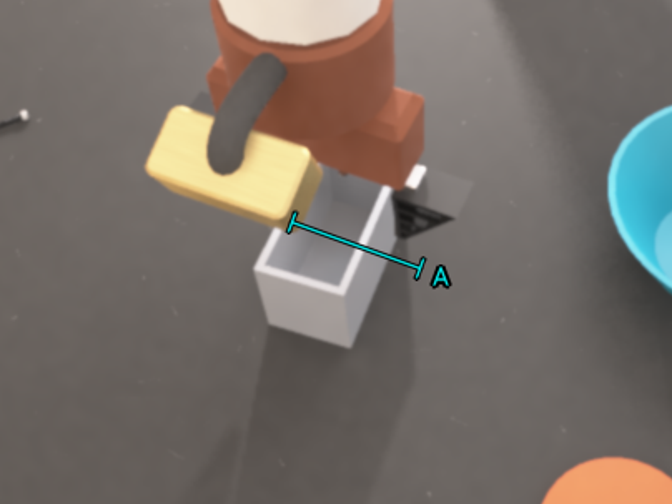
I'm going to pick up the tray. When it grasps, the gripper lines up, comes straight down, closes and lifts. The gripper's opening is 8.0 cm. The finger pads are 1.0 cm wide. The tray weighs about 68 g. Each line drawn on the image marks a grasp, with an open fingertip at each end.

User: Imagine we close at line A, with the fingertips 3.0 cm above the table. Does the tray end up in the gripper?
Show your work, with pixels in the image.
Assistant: Open fingertips: [291, 222] and [420, 268]
Way in: clear.
The fingers overlap it by 2.9 cm from their tips.
Width at the pads: 4.9 cm
Once gripped, the pads press on it head-on.
Weight: about 68 g
Center of mass: [336, 245], 0.2 cm horizontally from the middle of where it's gripped
The pads can hold that.
Answer: Yes.
